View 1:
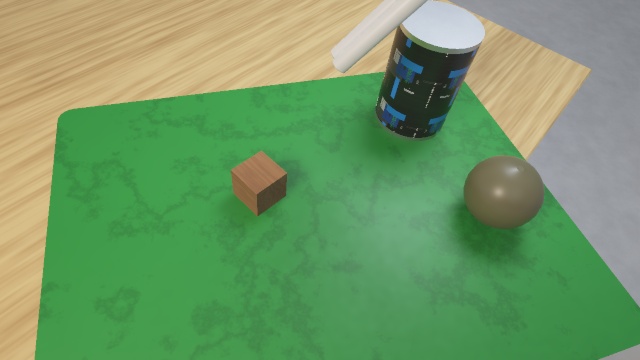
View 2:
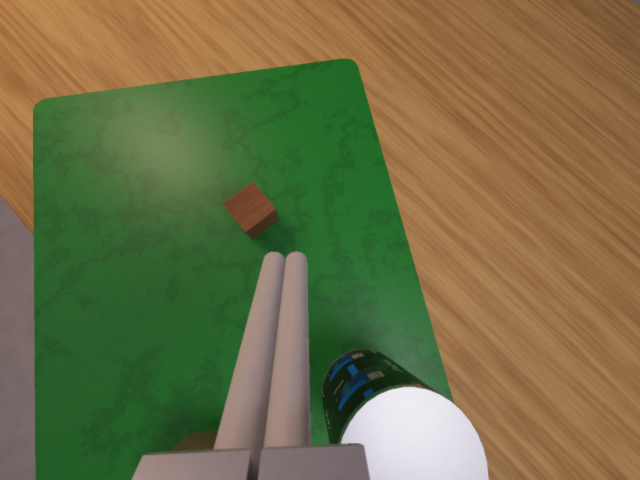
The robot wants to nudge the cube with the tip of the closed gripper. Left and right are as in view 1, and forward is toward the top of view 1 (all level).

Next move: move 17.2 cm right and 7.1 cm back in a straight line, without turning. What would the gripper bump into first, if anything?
Nothing
